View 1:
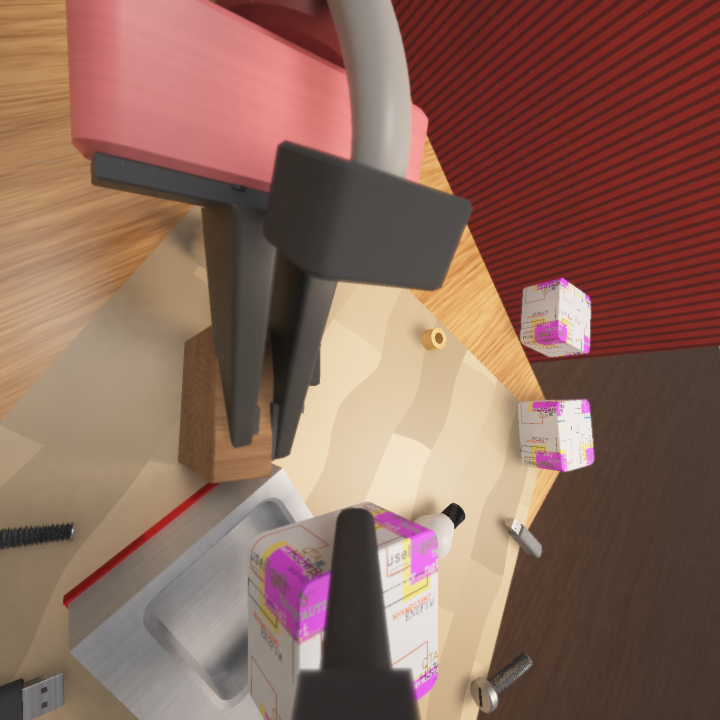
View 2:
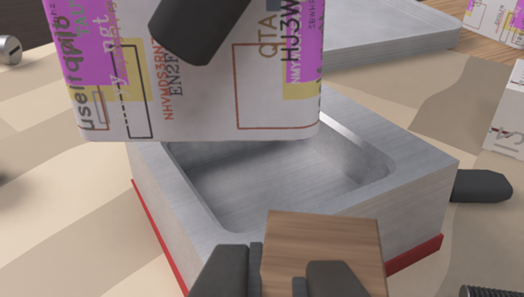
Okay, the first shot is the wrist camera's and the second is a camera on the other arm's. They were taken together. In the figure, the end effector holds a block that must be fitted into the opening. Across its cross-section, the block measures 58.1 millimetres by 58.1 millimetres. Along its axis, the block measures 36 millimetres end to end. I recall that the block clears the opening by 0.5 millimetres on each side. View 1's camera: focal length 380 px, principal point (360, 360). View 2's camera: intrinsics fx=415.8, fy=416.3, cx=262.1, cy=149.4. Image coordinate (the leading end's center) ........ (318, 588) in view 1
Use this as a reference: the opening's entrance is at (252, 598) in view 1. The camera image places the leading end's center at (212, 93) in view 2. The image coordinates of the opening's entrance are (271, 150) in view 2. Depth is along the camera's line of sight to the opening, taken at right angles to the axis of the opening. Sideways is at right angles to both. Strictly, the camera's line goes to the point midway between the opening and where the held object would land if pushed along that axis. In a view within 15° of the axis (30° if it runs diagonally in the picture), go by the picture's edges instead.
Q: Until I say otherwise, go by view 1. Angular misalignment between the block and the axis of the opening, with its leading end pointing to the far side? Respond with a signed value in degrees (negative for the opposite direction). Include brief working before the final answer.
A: If it were straight, the block would be seen about 42° from end-on
It's seen about 43° from end-on
Its back end leans 43 - 42 = 1° to the far side, so its leading end points to the near side
So: -1
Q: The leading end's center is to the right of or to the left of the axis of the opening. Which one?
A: right
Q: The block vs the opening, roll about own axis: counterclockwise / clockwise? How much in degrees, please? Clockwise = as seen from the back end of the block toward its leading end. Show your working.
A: Across its leading end, its midline runs from (247, 620) to (374, 563)
Matched to the opening, that would run from (258, 657) to (367, 532)
So it's rolled about 31° clockwise
So: 31° clockwise
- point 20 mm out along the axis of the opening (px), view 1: (272, 623)
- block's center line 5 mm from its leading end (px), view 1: (325, 594)
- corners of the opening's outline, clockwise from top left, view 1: (141, 613), (273, 495), (333, 587), (229, 710)
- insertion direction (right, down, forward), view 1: [-0.61, 0.03, 0.79]
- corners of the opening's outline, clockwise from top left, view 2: (161, 136), (296, 99), (398, 167), (230, 234)
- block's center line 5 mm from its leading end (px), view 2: (210, 76)
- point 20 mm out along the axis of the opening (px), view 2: (270, 97)
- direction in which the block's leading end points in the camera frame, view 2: [0.03, 0.86, 0.51]
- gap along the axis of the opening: 25.8 mm
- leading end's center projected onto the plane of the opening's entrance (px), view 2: (219, 166)
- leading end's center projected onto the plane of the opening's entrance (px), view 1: (288, 562)
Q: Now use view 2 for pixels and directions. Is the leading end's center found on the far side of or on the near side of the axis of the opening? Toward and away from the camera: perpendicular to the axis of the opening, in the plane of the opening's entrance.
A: near side
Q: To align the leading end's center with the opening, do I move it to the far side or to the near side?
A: far side
